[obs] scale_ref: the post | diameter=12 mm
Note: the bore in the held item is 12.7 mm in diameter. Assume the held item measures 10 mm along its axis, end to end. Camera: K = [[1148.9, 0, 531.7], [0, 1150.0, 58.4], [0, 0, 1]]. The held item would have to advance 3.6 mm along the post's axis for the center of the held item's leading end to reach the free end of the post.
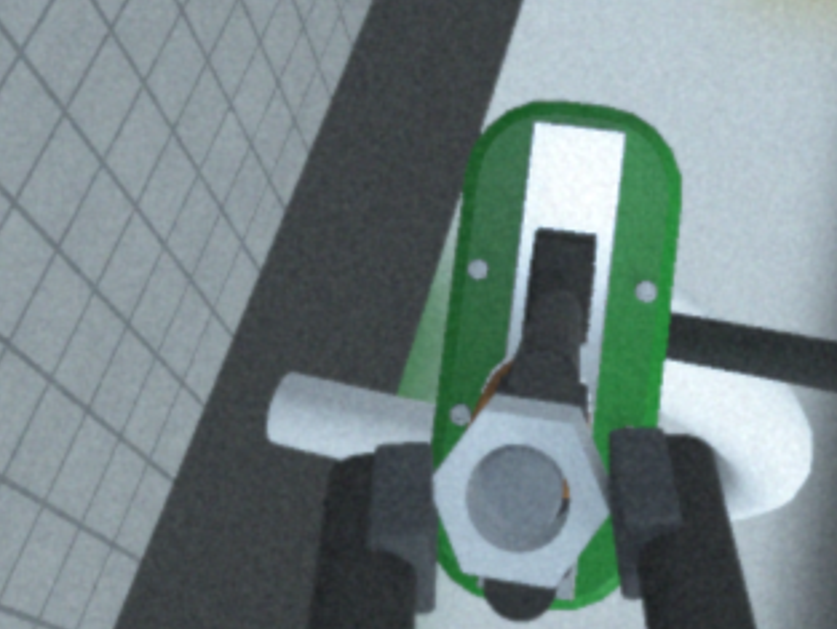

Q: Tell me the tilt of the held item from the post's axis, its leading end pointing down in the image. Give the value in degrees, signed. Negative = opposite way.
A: -0.3

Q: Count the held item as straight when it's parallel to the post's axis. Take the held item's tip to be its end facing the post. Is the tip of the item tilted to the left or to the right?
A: The tip is tilted to the right.

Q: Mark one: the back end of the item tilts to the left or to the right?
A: left

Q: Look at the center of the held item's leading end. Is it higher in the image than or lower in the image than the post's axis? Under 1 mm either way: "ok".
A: Higher
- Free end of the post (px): [517, 493]
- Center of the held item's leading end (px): [528, 475]
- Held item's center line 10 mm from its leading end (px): [517, 497]
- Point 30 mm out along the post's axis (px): [501, 572]
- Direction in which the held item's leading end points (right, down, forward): [0.12, 0.09, 0.99]
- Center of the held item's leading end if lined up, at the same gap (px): [515, 501]
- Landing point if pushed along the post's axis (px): [529, 468]
